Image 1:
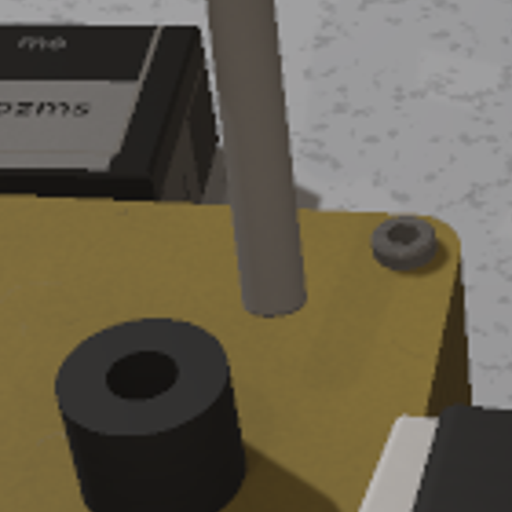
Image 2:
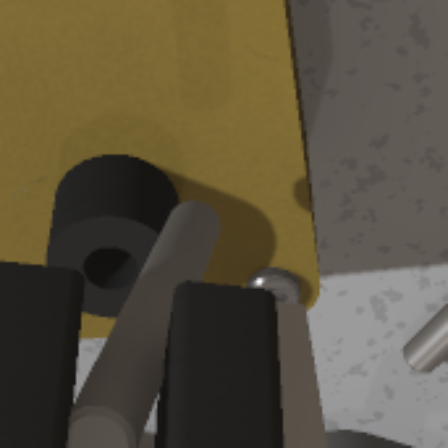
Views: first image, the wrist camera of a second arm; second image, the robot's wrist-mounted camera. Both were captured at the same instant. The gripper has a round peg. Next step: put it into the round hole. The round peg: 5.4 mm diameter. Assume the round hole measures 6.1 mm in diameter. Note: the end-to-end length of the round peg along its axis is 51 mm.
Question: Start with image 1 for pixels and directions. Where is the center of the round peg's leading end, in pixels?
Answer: (275,308)
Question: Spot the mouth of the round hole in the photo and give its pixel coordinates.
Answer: (142,375)
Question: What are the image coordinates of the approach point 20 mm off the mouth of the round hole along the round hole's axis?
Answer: (100,185)
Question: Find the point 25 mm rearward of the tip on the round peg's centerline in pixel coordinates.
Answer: (242,16)
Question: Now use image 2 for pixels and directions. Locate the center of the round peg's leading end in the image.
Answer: (195,224)
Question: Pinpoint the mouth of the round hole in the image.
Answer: (110,268)
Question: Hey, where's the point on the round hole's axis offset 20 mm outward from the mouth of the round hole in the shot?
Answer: (98,396)
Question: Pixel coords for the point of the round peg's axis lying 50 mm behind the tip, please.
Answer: (100,436)
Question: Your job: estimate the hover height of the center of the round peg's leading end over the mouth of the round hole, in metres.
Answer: 0.0024 m
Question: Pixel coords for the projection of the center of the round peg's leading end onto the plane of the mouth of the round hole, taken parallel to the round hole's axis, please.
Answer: (195,210)
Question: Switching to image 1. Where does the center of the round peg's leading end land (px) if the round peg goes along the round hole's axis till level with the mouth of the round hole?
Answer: (278,328)
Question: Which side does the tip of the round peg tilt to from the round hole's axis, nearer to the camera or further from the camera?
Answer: Nearer
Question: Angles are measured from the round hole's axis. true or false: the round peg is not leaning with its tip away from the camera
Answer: true
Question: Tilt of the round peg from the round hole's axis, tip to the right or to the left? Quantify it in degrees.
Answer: Left, 2.9°
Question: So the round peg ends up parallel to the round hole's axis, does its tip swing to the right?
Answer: Yes
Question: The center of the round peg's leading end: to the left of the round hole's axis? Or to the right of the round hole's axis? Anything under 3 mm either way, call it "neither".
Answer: Right
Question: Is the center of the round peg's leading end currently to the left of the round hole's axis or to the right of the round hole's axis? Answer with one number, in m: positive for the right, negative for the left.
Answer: 0.0119
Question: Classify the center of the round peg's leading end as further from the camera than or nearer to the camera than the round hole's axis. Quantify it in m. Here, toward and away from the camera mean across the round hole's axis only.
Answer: Further, 0.0027 m
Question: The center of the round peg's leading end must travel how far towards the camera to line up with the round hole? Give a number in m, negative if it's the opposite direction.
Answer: 0.0027
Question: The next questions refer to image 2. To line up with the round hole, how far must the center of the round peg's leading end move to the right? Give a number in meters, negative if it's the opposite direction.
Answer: -0.0087
